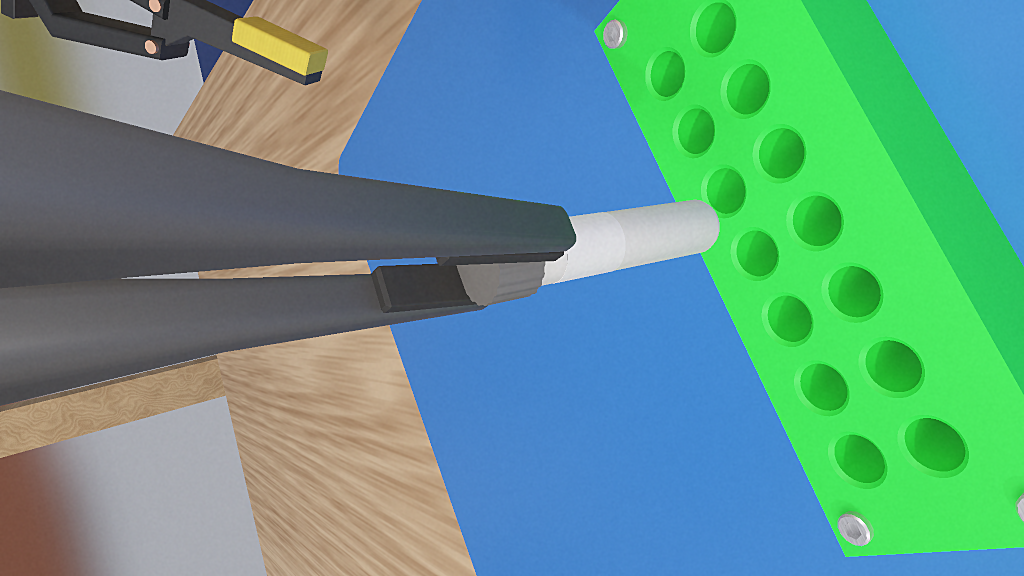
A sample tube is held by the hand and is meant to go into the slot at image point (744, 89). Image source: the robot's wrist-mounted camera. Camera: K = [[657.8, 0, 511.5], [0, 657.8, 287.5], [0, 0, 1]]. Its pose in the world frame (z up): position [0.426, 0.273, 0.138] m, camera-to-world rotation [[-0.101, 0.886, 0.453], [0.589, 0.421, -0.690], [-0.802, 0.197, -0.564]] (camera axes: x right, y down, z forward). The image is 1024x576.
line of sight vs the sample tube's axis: 40°

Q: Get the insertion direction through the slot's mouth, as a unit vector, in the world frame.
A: [0.00, 0.00, -1.00]
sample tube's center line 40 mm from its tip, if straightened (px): [504, 269]

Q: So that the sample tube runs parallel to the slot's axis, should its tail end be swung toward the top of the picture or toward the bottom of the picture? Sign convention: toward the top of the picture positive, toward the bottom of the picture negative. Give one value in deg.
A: -2

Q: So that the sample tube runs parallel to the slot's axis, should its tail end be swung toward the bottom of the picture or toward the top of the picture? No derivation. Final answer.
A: down

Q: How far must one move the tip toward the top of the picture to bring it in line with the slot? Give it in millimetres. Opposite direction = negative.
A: 22.6
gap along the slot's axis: 25.8 mm
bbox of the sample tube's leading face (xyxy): [681, 201, 719, 249]

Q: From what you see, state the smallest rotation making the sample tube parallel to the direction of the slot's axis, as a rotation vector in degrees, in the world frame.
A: [-2, 1, 0]

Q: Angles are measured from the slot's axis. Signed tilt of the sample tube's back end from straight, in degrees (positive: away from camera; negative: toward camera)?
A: +2°

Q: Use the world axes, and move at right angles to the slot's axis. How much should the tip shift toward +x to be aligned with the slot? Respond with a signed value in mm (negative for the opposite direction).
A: -18.1
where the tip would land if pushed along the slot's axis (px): [788, 205]

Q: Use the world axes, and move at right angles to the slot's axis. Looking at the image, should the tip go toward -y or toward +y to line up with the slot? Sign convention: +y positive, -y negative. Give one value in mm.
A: -15.5
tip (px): [699, 225]

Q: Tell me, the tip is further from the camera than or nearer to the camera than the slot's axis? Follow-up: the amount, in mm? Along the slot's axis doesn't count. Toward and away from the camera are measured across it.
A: nearer, 7.5 mm

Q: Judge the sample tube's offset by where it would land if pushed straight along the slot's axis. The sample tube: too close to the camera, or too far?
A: Too close
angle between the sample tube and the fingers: 11°
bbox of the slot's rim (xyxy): [724, 63, 766, 114]
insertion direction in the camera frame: [0.80, -0.20, 0.56]
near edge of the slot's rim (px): [766, 84]
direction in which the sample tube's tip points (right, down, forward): [0.82, -0.17, 0.54]

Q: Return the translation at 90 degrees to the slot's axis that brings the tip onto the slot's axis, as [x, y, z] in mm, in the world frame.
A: [-18.1, -15.5, 0.0]
